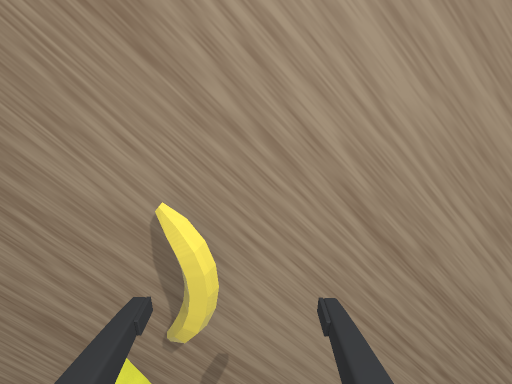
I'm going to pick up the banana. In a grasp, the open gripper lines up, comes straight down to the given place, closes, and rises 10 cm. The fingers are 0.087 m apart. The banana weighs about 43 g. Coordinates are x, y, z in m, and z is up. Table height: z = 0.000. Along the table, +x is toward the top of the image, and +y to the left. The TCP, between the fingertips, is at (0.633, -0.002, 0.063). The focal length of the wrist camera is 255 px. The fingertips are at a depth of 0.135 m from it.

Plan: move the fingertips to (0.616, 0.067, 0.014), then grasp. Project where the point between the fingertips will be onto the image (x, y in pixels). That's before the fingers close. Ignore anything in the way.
(146, 269)

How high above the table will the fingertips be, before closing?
0.014 m

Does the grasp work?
No

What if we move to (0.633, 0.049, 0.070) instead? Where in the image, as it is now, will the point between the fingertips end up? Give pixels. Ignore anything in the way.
(132, 313)
